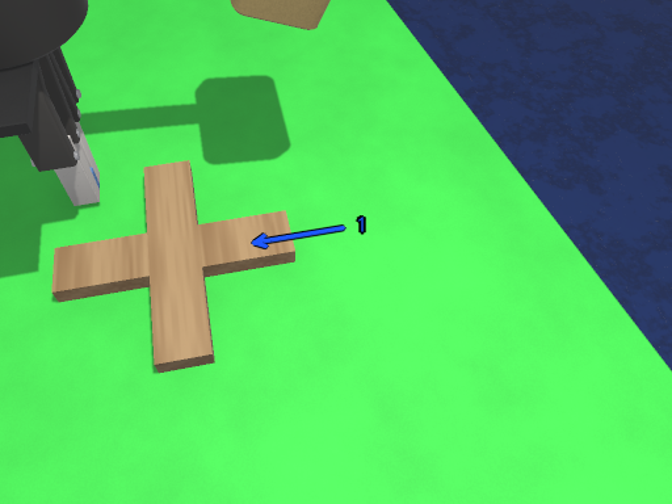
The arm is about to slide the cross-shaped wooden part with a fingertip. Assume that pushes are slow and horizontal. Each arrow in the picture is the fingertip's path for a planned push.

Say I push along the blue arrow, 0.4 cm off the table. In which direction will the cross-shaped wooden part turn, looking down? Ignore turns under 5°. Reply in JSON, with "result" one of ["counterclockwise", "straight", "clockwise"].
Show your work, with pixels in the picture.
The push goes from (343, 227) to (254, 242).
In the picture, it goes mostly left.
The center of mass is at (175, 255).
The push's line passes through the center of mass.
Pushing left, through the center of mass, slides it with almost no turn.
Answer: {"result": "straight"}
